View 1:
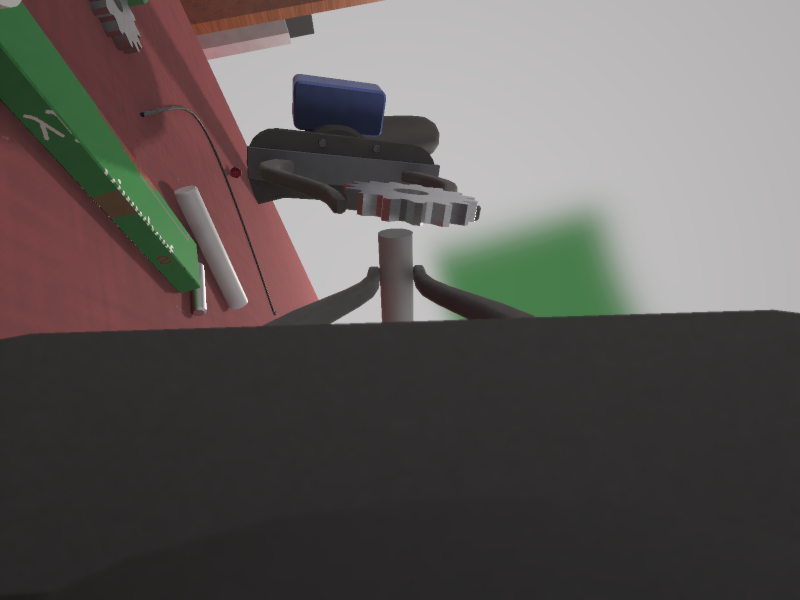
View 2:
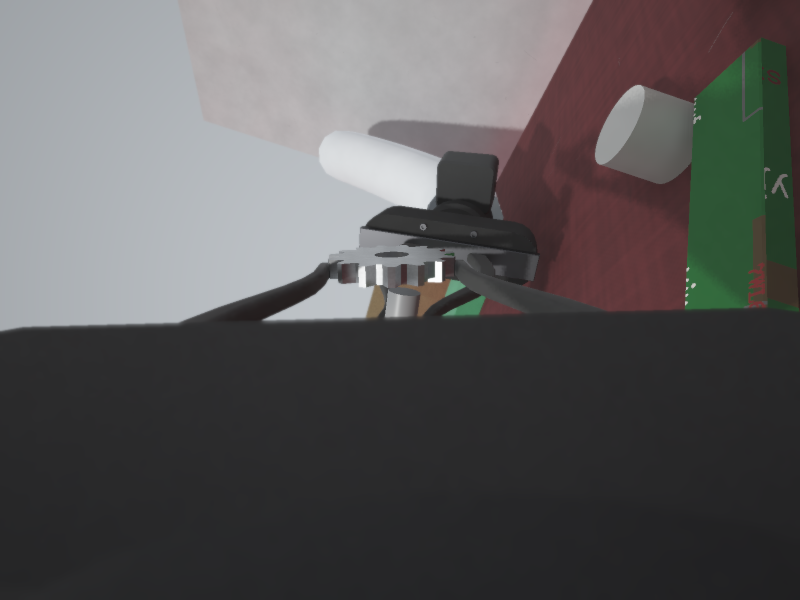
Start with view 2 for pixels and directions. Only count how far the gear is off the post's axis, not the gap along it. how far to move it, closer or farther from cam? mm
farther, 2.0 mm

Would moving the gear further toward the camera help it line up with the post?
No

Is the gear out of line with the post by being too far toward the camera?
Yes

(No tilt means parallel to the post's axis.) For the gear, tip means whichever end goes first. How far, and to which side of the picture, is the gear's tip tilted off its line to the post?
8° to the right

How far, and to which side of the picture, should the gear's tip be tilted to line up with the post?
8° to the left

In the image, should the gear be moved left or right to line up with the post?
Right

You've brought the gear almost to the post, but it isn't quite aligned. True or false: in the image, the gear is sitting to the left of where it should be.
True

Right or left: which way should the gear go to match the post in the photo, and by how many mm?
Right, 6.0 mm
